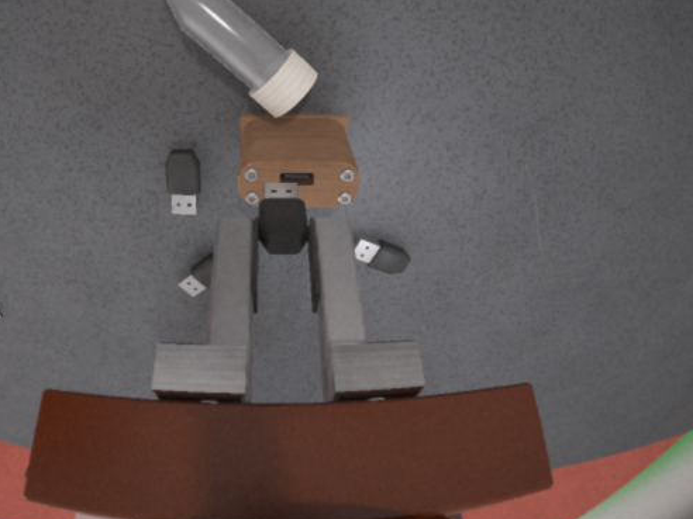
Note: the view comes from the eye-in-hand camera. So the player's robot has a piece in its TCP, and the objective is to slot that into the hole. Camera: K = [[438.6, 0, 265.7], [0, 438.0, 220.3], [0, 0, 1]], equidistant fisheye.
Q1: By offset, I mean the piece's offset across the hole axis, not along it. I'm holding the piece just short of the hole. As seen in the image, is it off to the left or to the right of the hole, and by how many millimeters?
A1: To the left, 6.2 mm
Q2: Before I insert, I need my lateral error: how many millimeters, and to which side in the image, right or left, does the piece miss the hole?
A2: 6.2 mm, left
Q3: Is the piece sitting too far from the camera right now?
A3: No
